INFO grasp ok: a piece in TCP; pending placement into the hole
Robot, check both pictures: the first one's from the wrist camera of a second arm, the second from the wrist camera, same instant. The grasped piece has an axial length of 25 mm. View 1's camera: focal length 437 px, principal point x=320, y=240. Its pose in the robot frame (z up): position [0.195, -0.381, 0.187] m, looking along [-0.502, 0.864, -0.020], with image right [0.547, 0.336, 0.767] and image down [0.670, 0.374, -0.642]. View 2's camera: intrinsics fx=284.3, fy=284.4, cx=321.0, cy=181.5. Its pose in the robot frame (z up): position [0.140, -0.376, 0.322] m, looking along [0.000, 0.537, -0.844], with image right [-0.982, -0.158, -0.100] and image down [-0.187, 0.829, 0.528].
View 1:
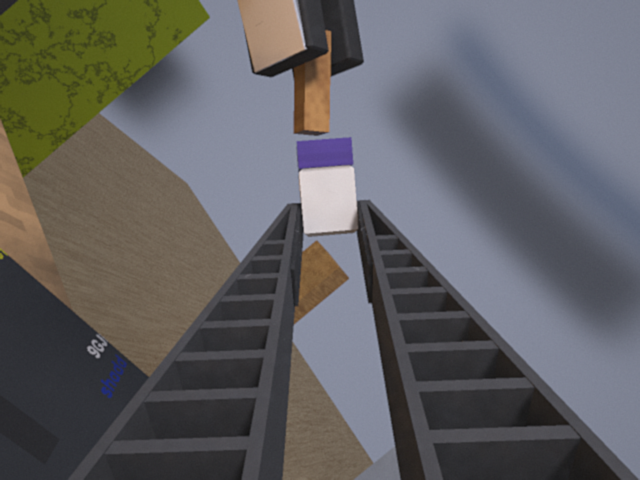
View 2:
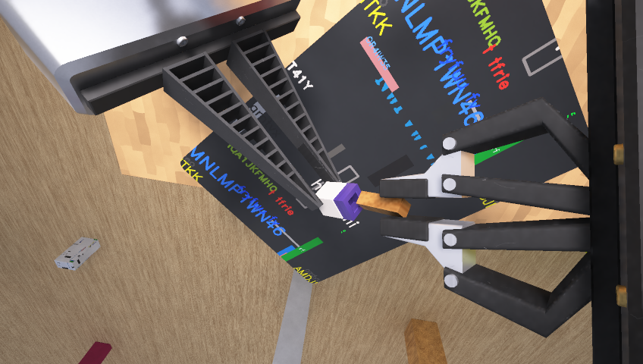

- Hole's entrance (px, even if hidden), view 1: x=322, y=143
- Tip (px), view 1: x=311, y=133
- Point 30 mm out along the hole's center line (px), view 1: x=312, y=25
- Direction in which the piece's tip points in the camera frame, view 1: [-0.01, 1.00, 0.08]
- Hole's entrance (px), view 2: x=355, y=202
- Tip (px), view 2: x=362, y=200
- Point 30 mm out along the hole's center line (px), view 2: x=407, y=208
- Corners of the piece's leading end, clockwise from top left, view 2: x=361, y=190, x=369, y=196, x=364, y=209, x=355, y=203
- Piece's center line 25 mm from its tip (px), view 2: x=403, y=208
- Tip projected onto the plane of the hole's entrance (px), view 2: x=358, y=199
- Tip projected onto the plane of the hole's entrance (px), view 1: x=312, y=144
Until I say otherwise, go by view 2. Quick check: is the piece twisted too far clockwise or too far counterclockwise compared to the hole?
counterclockwise
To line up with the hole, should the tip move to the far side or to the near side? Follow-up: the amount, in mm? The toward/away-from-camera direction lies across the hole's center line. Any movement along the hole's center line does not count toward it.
Near side, 2.2 mm
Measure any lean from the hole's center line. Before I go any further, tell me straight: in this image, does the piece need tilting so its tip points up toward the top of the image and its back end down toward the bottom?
No
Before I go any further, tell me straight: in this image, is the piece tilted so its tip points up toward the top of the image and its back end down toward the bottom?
Yes
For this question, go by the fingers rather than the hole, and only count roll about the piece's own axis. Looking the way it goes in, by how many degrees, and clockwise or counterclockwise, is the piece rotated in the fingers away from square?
It's rotated 28° clockwise away from square.
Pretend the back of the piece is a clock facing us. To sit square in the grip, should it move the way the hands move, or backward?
It should move backward, 28°.
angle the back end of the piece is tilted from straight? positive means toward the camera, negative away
+4°
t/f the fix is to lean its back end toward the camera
false
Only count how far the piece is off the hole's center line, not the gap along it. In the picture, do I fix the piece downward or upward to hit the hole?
Fix it downward in the picture.
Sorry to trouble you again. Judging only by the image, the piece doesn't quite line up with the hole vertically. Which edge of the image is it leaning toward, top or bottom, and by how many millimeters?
Top, 1.5 mm
